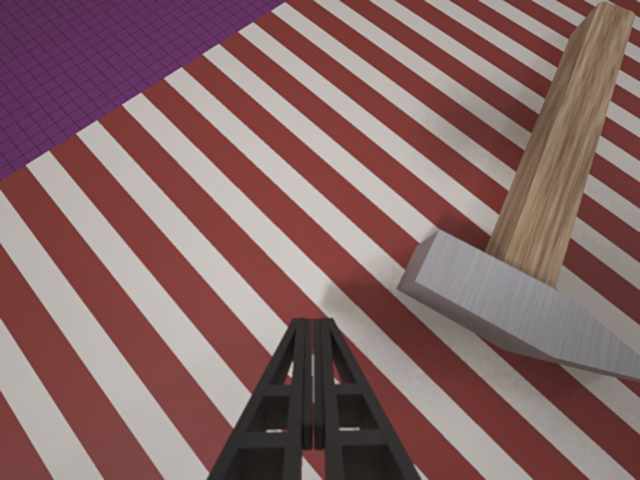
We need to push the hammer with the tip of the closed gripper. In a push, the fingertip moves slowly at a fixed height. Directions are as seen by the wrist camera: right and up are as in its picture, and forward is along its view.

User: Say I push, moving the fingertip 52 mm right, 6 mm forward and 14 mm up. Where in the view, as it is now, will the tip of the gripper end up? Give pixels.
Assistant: [452, 285]

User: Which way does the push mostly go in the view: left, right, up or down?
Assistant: right

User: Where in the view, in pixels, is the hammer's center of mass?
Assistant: [508, 279]

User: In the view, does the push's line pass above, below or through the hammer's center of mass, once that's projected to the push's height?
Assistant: Above it

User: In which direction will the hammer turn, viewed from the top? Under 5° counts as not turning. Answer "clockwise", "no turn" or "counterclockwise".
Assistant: clockwise
